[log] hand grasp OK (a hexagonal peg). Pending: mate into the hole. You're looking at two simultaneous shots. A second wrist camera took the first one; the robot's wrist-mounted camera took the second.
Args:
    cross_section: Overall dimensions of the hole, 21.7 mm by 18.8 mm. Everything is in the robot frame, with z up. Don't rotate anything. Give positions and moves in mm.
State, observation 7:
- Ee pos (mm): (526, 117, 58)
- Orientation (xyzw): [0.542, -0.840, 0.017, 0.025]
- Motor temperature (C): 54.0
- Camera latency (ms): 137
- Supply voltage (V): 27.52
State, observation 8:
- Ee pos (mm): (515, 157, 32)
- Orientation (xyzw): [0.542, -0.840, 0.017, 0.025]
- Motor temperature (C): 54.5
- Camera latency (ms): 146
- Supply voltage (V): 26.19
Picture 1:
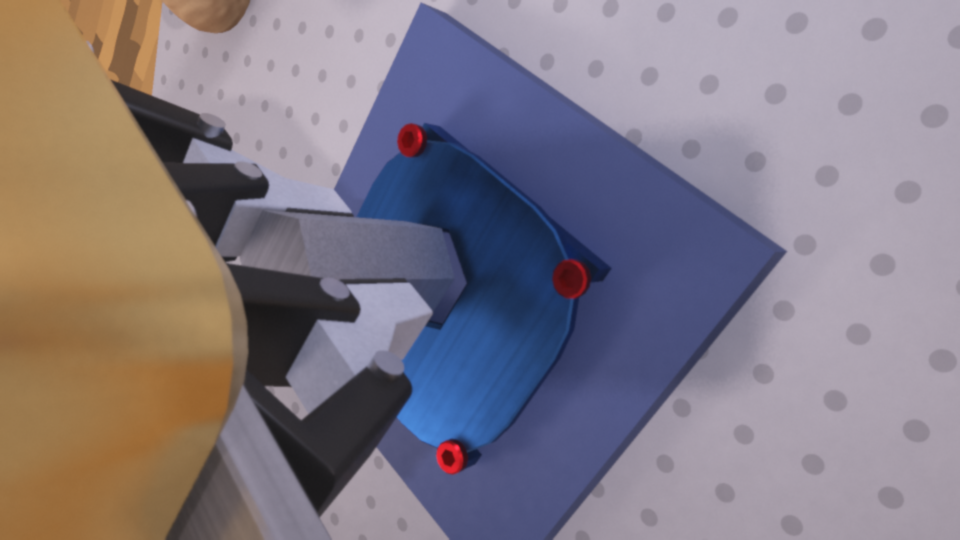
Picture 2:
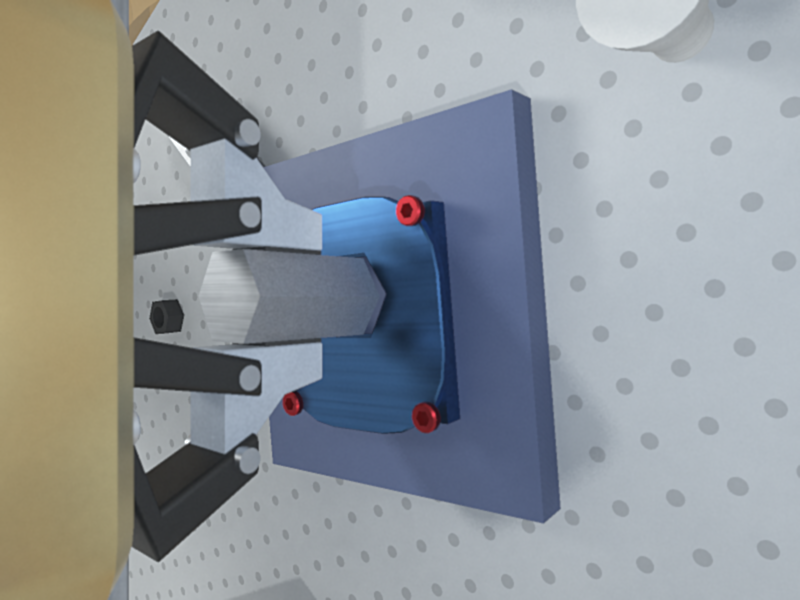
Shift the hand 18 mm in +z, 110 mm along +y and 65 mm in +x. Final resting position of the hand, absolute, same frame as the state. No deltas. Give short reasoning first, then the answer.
Now at (515, 157, 32)
Move by (65, 110, 18)
x: 515 + 65 = 580
y: 157 + 110 = 267
z: 32 + 18 = 50
Final answer: (580, 267, 50)
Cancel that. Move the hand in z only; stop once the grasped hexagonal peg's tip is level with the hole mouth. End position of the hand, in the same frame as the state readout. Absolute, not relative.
(515, 157, 29)
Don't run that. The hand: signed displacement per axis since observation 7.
(-11, 40, -26)
